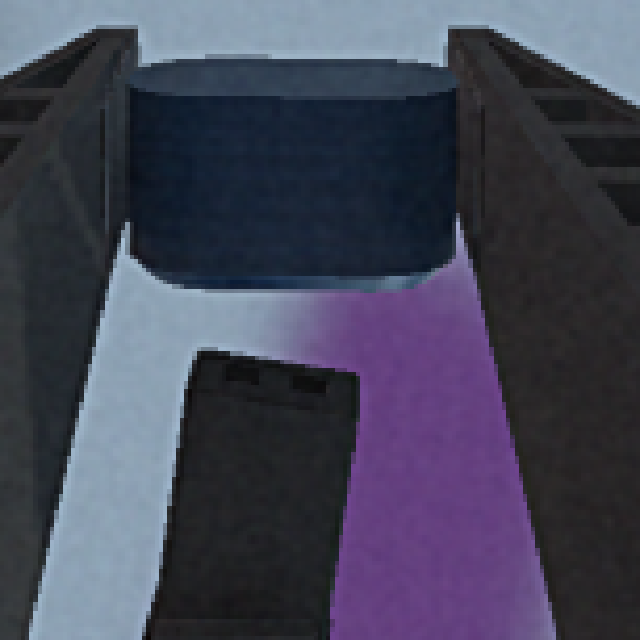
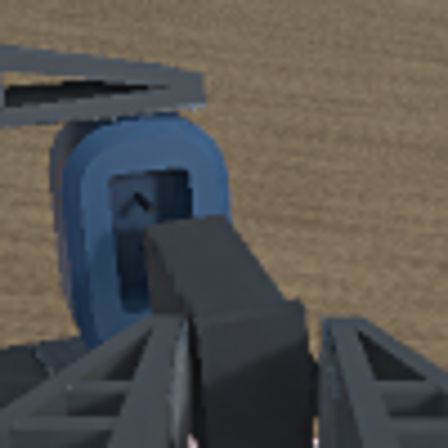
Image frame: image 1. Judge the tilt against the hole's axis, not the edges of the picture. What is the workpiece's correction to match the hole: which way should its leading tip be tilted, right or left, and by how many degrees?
Left, 7.9 degrees
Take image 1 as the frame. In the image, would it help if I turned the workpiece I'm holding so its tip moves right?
No
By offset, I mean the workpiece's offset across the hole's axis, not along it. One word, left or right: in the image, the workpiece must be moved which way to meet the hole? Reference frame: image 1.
right
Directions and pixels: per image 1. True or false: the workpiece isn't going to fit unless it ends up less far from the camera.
True
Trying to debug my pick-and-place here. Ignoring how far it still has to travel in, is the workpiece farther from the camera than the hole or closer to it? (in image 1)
Farther
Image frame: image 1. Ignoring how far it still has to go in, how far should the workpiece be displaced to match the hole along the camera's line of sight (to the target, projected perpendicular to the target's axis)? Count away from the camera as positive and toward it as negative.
-1.5 mm
